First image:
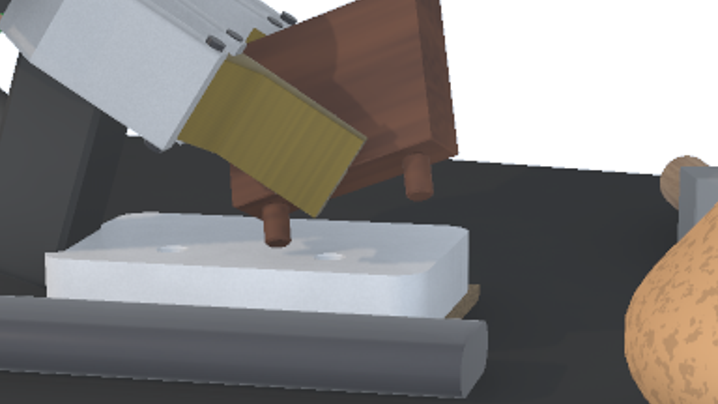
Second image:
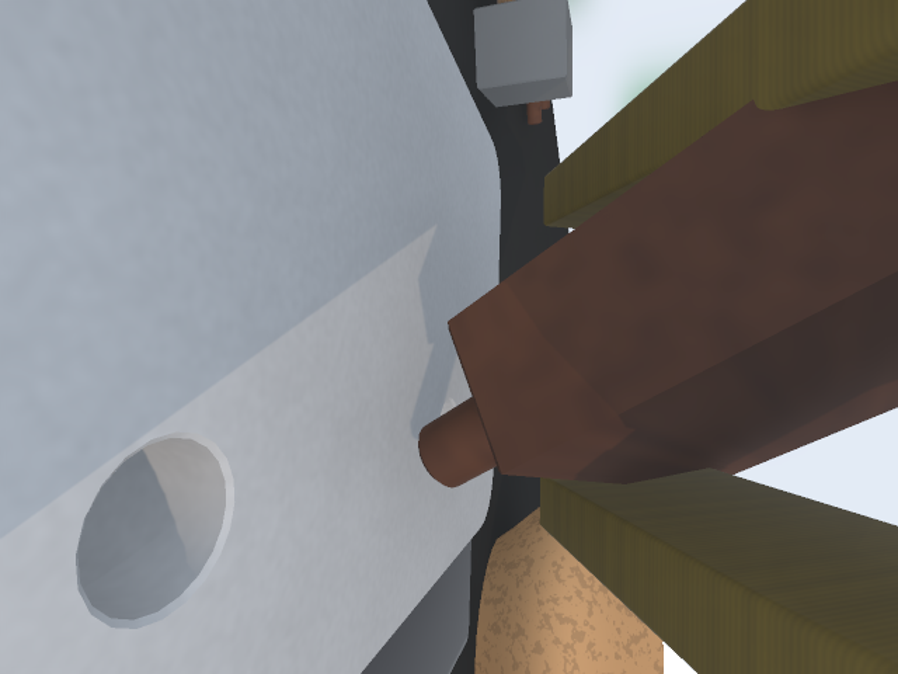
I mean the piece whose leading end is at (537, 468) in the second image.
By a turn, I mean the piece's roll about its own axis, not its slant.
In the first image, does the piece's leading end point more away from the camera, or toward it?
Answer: toward
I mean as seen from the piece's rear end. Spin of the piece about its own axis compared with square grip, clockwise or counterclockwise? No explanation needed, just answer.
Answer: clockwise
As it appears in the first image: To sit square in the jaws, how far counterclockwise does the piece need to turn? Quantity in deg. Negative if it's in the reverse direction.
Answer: -15
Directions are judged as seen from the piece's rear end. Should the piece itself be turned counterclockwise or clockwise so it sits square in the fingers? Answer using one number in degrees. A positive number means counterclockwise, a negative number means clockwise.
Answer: 15
